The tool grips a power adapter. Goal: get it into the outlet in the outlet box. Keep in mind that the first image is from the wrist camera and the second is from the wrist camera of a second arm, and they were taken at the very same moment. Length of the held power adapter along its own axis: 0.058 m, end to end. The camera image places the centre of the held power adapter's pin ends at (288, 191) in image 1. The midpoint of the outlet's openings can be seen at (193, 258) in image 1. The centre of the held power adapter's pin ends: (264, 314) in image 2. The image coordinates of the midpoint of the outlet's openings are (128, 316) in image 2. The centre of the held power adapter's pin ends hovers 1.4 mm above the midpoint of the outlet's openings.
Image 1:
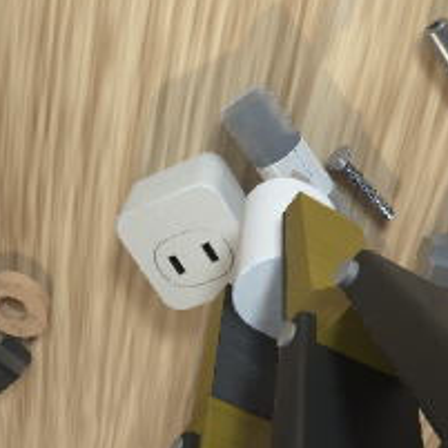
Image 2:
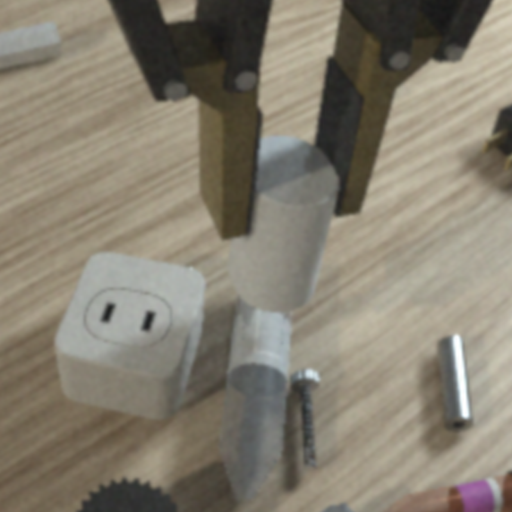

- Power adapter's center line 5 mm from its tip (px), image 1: (288, 198)
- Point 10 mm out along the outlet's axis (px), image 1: (189, 276)
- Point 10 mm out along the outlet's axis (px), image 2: (127, 296)
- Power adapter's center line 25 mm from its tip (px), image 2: (274, 258)
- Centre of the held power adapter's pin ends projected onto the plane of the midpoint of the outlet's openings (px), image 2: (263, 317)
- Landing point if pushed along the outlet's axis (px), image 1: (288, 189)

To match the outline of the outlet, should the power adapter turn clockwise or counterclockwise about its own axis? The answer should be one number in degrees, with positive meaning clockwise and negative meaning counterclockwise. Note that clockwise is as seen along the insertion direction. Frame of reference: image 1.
30.5

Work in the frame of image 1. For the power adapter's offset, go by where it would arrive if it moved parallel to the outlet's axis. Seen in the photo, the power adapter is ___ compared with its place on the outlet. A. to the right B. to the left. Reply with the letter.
A

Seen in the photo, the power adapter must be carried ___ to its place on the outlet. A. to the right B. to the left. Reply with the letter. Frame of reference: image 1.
B

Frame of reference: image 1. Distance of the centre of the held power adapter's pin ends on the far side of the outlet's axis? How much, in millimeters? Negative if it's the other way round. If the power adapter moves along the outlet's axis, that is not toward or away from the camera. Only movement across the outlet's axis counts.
-30

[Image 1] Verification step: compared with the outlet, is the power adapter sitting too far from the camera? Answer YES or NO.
NO
